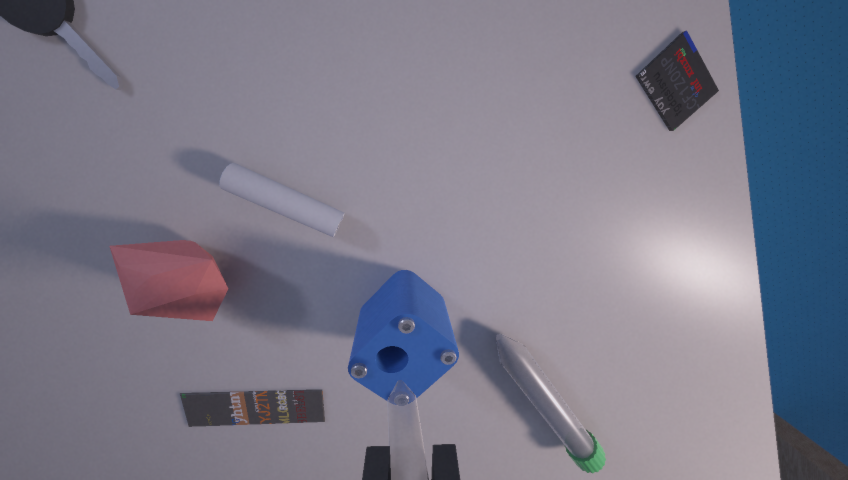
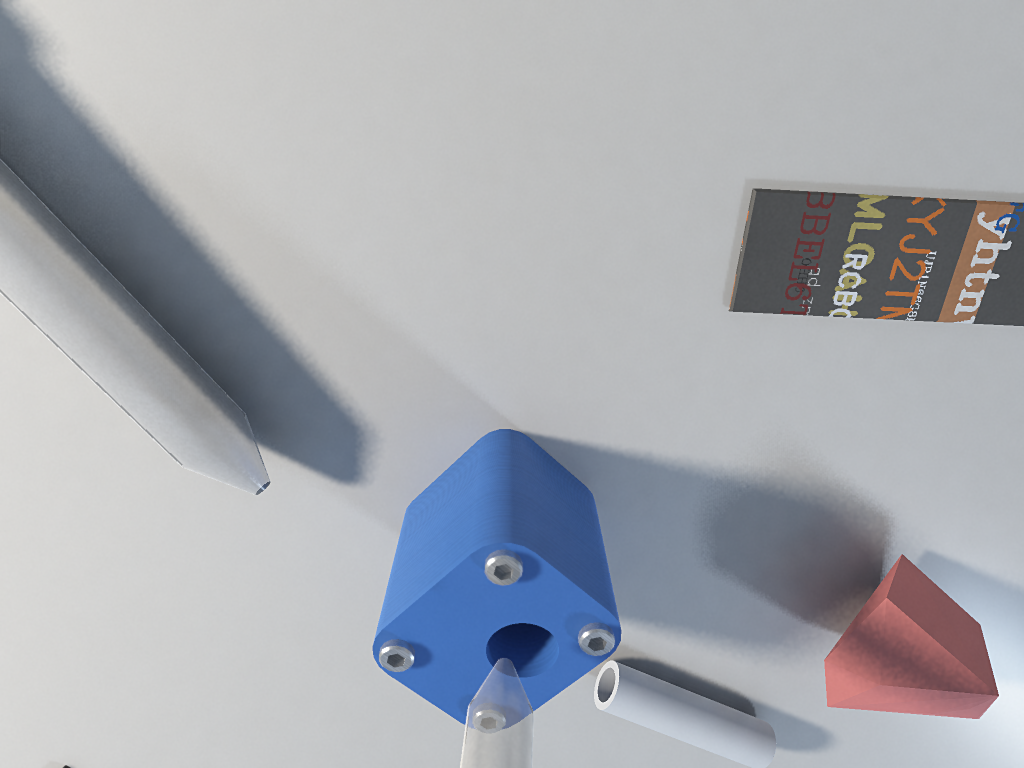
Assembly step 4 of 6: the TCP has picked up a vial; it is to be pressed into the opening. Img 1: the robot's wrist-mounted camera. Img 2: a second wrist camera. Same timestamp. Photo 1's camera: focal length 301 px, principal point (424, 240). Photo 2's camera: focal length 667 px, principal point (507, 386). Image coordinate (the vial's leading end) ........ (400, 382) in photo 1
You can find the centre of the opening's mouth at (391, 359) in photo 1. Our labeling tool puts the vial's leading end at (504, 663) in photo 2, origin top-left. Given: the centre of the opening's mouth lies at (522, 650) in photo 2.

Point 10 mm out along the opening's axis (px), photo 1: (391, 378)
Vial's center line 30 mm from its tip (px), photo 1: (407, 456)
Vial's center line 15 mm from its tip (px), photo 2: (497, 747)
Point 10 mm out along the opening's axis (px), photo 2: (523, 697)
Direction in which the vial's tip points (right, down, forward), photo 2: [0.07, -0.48, 0.88]
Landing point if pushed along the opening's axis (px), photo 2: (505, 630)
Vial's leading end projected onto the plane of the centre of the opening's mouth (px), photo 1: (400, 368)
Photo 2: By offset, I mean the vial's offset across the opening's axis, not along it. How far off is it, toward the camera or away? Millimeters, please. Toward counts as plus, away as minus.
+4.8 mm
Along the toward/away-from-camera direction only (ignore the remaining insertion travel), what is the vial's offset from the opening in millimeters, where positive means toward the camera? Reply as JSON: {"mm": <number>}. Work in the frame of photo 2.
{"mm": 4.8}
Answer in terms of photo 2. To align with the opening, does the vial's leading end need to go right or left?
Right
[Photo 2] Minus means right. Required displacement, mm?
-3.1 mm
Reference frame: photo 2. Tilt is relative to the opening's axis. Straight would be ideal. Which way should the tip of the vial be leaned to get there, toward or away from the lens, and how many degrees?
Away from the lens, 4°
